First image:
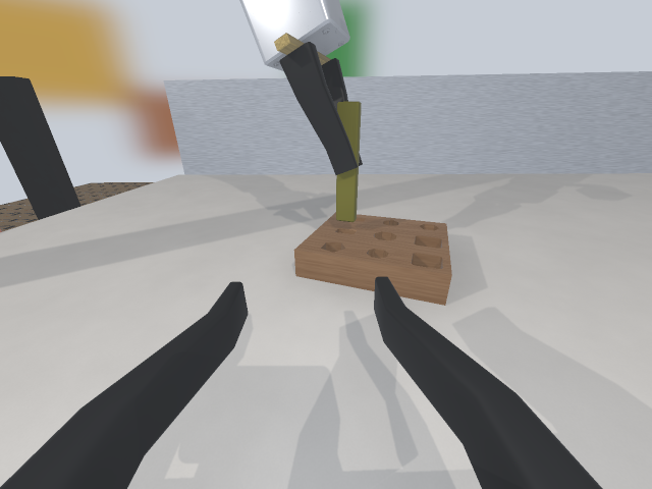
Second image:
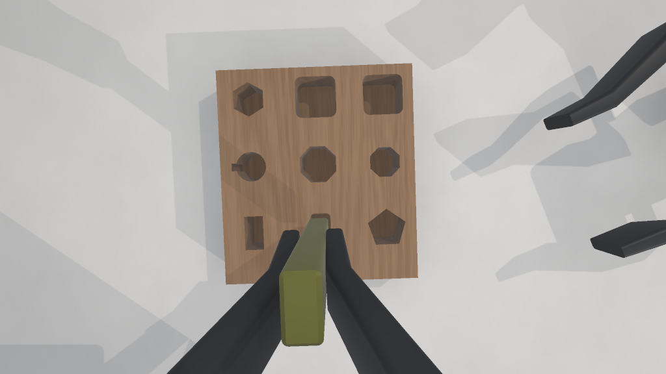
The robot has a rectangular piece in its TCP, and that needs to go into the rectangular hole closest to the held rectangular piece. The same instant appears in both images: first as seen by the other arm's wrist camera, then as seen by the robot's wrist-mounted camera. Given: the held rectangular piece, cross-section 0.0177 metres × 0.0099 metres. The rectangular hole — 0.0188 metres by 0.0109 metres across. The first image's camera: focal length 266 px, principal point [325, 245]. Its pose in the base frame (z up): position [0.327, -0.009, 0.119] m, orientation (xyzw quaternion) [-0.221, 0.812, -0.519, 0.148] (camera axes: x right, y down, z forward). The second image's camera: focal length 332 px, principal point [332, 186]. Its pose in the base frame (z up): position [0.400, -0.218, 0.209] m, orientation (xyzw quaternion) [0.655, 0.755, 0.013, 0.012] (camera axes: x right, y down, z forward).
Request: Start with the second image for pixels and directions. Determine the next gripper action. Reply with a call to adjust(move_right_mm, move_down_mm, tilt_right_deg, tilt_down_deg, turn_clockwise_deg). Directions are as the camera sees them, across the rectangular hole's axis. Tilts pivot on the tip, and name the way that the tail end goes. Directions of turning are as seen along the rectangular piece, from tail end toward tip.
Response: adjust(0.3, -0.2, 0, 0, 0)
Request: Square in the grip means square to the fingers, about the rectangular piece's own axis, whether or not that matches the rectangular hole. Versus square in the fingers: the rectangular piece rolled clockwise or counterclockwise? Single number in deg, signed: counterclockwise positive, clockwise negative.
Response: 0.0
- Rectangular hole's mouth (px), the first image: [346, 231]
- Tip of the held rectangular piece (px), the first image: [346, 220]
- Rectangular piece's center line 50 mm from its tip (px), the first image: [347, 165]
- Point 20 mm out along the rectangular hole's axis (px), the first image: [346, 211]
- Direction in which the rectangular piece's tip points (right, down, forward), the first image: [0.01, 0.91, 0.42]
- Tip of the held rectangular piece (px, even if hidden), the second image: [319, 234]
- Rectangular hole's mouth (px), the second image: [320, 230]
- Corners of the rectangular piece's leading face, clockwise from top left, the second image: [311, 220], [325, 219], [326, 248], [312, 249]
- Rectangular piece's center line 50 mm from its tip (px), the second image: [313, 258]
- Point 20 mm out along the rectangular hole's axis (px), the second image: [318, 237]
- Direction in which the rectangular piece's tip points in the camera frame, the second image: [0.00, -0.03, 1.00]
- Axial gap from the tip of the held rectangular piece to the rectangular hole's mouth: 10.9 mm
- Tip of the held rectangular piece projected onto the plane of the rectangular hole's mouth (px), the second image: [320, 231]
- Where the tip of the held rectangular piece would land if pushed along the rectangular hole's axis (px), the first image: [345, 231]
